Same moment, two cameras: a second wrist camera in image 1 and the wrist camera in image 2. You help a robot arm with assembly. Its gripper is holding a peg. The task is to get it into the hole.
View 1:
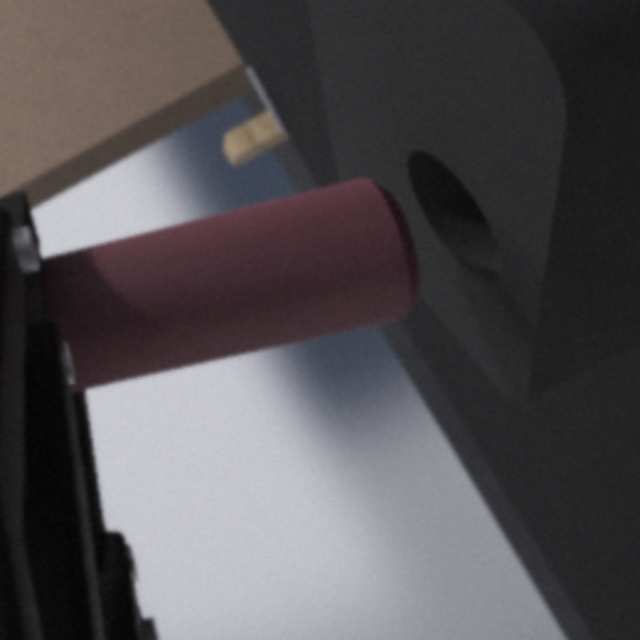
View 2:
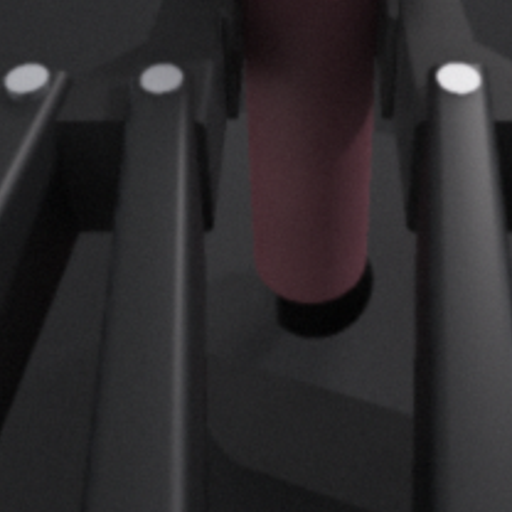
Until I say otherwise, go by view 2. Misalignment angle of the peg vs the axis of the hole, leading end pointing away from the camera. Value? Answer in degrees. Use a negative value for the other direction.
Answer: -4

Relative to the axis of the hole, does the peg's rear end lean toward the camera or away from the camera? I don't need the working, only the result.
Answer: Away

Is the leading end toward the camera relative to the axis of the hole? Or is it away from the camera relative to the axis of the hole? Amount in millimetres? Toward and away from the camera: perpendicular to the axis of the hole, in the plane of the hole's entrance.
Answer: 0.0 mm

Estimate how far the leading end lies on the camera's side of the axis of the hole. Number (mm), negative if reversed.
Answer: 0.0

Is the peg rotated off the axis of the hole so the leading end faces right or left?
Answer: Left
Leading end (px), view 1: [396, 244]
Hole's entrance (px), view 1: [452, 216]
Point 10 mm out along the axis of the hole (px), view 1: [385, 250]
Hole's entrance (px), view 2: [319, 283]
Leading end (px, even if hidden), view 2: [310, 260]
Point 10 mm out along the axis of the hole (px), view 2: [308, 255]
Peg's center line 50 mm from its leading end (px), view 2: [310, 44]
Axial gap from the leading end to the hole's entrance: 8.3 mm
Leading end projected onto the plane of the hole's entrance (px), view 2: [319, 283]
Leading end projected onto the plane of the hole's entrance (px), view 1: [452, 215]
